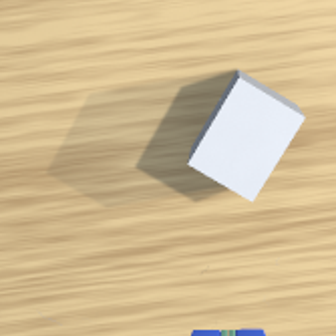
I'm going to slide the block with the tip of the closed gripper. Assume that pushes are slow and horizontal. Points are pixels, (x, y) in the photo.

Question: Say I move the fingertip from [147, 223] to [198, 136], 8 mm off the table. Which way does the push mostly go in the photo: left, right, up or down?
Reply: up

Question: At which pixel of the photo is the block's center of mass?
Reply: [244, 133]

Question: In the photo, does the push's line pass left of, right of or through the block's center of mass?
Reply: Left of it

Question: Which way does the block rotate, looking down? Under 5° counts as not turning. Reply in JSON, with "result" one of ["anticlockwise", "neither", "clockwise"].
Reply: {"result": "clockwise"}
